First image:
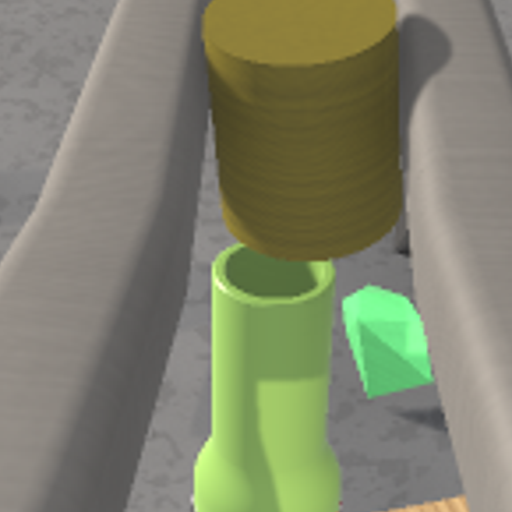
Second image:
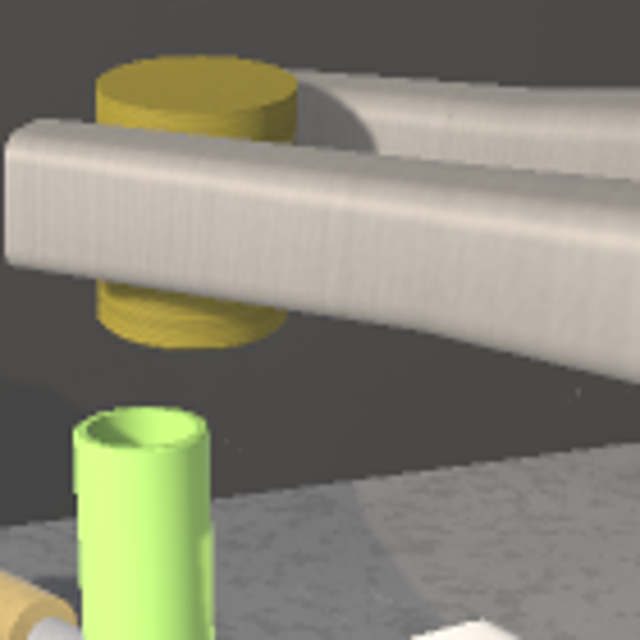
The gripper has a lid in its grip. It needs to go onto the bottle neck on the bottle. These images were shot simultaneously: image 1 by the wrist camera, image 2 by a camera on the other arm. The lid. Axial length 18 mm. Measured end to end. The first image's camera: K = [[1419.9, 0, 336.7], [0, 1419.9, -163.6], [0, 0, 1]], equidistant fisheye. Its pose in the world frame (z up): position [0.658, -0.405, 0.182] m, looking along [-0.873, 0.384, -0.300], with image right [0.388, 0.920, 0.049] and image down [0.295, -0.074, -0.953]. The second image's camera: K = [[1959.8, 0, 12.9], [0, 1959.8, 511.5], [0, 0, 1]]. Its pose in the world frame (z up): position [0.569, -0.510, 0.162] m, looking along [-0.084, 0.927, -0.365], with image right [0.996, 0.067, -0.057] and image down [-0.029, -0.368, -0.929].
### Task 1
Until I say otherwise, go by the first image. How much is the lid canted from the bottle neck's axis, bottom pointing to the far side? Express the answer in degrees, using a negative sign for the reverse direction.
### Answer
5
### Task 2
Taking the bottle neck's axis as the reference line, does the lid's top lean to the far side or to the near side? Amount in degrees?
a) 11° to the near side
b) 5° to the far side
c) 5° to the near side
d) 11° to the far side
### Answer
c
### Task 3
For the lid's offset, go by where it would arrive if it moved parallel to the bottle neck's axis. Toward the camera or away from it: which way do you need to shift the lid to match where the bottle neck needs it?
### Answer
Away
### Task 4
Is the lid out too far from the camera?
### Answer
No
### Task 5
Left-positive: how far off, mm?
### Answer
-2.9 mm
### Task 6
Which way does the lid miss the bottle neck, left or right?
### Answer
right
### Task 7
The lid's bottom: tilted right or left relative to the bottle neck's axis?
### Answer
right
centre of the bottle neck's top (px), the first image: (274, 269)
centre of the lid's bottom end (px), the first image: (312, 207)
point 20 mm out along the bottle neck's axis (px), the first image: (281, 59)
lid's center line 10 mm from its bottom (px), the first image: (305, 103)
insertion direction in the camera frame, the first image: [-0.05, 0.95, 0.30]
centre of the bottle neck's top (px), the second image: (141, 428)
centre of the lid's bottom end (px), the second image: (191, 314)
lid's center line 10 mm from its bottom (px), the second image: (194, 187)
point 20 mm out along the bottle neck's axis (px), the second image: (132, 168)
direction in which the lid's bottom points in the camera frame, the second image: [0.02, 0.88, 0.47]
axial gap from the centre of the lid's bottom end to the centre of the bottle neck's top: 8.4 mm
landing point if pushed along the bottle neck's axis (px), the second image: (194, 420)
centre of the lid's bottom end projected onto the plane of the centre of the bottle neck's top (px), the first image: (308, 293)
